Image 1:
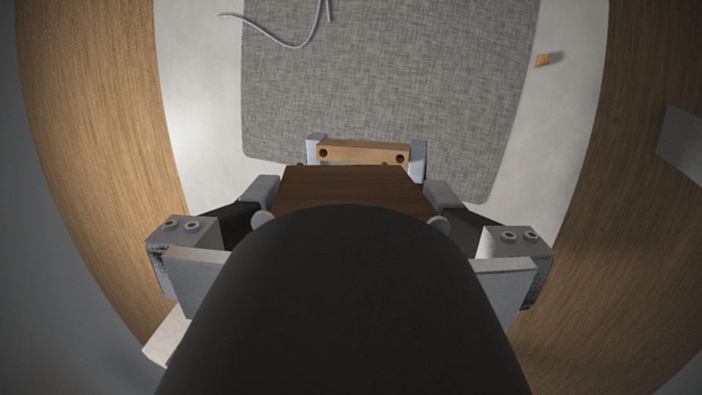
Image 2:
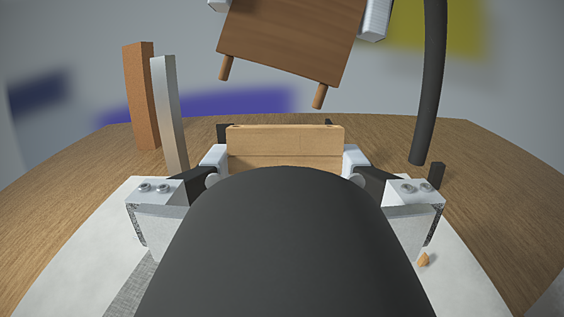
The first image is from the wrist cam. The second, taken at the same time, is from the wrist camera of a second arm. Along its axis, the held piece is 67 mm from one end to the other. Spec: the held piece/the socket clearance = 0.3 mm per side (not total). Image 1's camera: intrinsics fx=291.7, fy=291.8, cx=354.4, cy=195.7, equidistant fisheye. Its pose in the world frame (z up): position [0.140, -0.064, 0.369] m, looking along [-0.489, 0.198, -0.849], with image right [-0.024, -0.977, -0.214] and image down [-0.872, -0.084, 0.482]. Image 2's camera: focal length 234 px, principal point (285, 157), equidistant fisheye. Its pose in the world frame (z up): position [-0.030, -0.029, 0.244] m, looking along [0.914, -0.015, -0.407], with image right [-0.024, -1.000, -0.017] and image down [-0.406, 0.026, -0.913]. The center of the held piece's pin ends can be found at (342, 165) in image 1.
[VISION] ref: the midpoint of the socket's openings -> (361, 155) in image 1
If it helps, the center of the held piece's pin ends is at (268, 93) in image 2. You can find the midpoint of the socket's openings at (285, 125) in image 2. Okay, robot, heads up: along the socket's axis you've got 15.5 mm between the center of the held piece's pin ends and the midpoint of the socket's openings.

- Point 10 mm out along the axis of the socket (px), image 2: (285, 105)
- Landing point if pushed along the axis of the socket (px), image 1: (348, 159)
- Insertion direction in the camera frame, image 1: [0.19, -0.35, 0.92]
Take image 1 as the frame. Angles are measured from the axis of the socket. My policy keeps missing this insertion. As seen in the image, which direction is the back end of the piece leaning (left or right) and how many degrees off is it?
Right, 18 degrees
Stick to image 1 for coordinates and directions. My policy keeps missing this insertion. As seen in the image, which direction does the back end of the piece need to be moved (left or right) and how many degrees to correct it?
Left, 18 degrees
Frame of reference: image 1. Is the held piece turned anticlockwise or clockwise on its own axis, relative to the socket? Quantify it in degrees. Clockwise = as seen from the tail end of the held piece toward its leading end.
0°
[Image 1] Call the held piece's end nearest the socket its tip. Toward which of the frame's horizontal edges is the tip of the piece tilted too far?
Toward the top edge
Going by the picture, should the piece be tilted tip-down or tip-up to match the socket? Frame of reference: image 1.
tip-down
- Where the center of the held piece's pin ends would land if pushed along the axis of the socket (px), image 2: (269, 126)
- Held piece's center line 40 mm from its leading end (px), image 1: (348, 196)
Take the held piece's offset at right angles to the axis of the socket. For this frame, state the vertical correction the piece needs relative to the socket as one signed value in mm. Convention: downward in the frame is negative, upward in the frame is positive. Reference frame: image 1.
+2.4 mm
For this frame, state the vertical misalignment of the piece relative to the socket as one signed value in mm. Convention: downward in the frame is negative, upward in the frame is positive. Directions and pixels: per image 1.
-2.4 mm
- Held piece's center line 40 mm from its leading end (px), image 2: (295, 13)
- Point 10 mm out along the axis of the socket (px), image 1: (357, 159)
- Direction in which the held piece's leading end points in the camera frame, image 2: [-0.30, 0.90, 0.30]
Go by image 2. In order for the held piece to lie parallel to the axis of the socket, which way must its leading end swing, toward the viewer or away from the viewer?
Toward
